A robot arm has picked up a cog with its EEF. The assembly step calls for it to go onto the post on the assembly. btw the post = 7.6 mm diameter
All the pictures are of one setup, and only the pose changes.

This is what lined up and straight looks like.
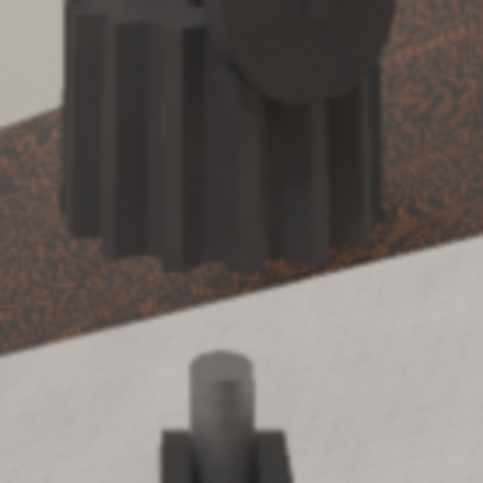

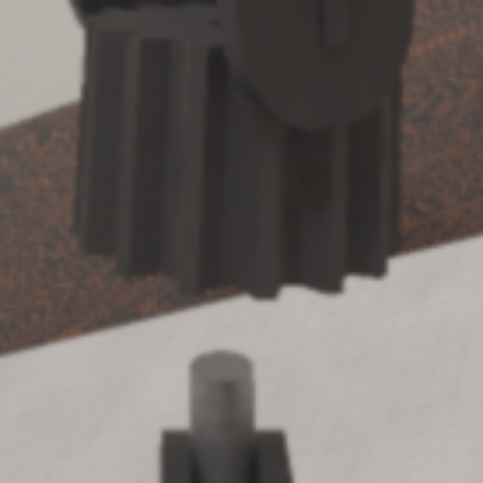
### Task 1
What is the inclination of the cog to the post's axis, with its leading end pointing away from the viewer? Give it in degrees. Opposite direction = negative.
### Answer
-2

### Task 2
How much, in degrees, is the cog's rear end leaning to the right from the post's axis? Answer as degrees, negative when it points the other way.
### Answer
3

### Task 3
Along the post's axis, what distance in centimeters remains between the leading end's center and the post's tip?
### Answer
1.45 cm

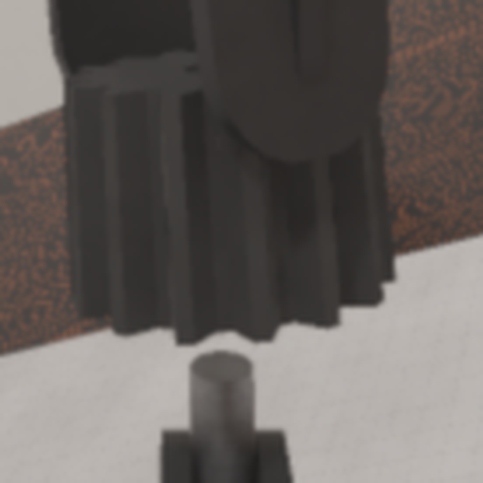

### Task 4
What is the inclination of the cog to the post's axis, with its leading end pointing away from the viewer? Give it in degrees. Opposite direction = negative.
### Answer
-4

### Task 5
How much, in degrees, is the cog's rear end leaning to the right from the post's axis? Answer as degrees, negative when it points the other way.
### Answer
-4

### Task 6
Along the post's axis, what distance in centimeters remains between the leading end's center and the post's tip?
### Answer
0.93 cm

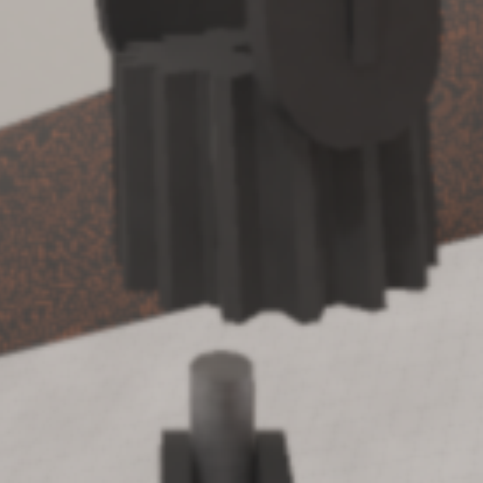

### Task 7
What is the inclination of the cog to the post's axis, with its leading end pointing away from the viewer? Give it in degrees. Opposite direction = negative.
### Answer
-2

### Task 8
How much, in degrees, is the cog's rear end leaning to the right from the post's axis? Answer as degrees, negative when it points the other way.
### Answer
-2

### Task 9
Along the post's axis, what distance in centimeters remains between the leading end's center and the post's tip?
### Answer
1.15 cm

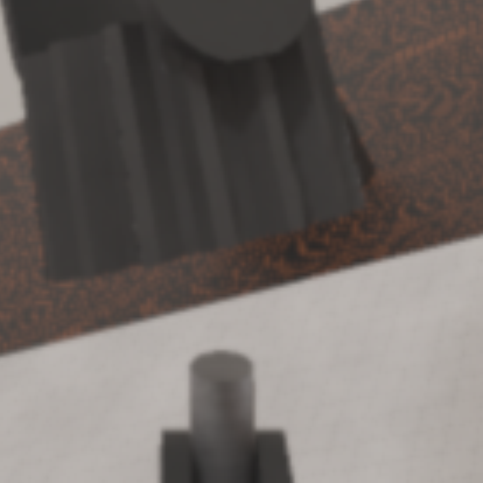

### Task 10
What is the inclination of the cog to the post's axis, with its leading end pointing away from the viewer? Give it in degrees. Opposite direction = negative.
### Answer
-16

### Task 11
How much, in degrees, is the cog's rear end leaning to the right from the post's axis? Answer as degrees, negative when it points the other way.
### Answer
-12

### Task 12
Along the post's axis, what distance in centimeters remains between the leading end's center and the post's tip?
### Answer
1.39 cm

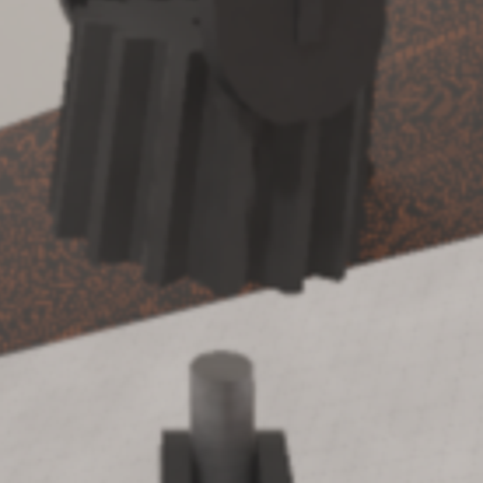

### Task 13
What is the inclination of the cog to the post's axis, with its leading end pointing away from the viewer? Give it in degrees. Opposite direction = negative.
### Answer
1

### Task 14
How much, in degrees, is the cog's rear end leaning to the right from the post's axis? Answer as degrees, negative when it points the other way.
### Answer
7

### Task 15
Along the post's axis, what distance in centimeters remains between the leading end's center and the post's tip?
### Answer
1.40 cm

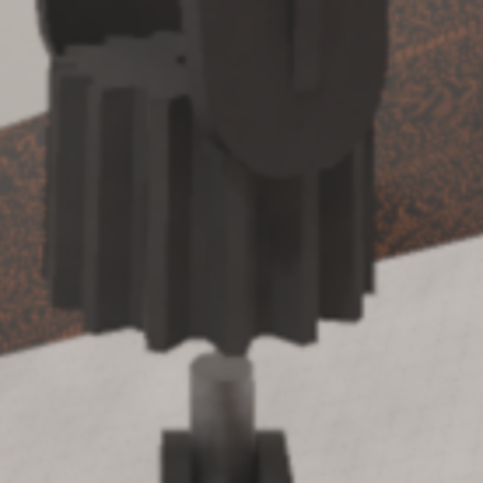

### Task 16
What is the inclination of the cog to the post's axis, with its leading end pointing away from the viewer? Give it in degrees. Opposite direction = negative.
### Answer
0

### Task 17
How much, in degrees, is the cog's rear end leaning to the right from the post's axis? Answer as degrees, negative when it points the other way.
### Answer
1

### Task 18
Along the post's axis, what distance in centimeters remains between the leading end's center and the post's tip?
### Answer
1.09 cm

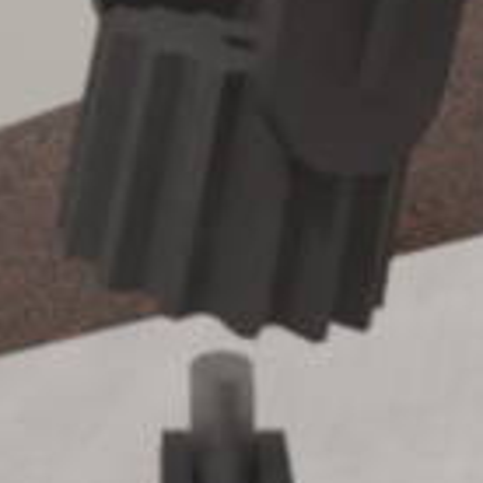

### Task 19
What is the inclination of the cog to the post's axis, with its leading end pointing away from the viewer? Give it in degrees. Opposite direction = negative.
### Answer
-1

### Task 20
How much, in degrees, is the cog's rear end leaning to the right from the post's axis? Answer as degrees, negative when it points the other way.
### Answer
12

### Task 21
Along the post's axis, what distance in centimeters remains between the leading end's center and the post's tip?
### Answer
1.29 cm
